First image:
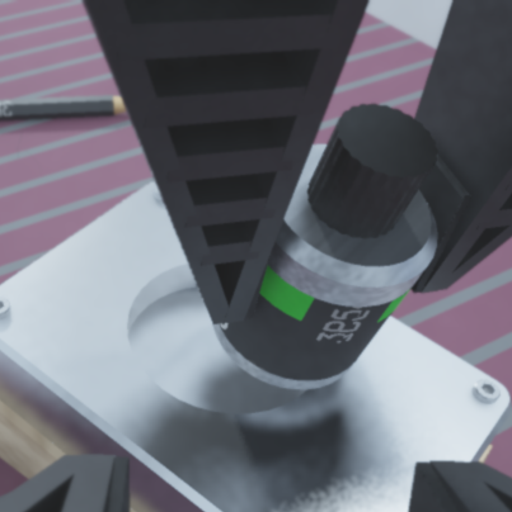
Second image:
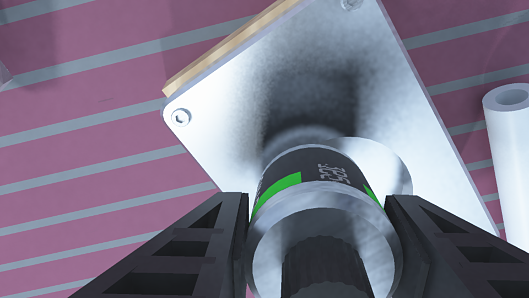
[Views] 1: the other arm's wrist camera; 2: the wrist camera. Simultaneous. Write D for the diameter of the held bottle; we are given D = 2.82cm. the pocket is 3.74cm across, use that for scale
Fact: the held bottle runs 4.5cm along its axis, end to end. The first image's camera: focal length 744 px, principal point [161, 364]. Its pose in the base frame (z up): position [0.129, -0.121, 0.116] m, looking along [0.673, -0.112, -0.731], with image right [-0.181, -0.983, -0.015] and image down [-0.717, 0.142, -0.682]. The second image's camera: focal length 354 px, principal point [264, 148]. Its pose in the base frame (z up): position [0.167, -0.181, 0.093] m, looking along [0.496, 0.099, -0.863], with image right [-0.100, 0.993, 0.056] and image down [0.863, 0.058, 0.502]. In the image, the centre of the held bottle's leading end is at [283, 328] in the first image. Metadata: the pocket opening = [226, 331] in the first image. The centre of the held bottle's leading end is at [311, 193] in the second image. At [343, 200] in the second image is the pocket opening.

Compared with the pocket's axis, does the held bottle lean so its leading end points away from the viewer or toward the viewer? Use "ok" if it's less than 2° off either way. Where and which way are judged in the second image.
away
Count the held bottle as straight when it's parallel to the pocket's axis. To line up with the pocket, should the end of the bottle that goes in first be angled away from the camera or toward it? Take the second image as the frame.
toward
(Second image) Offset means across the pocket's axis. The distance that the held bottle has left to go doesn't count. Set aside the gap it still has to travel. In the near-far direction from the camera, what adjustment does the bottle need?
Move it farther from the camera.
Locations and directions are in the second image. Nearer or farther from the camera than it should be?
nearer
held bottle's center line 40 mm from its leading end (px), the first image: [371, 167]
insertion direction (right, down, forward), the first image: [-0.10, 0.61, 0.79]
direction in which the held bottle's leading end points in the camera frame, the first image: [-0.17, 0.52, 0.84]
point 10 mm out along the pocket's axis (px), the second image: [350, 222]
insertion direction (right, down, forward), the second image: [0.02, -0.40, 0.92]
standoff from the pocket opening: 3.1 mm
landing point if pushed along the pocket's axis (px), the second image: [310, 188]
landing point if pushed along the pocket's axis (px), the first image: [279, 338]
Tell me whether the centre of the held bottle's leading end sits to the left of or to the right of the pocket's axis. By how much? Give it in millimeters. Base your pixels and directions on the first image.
right, 9.8 mm
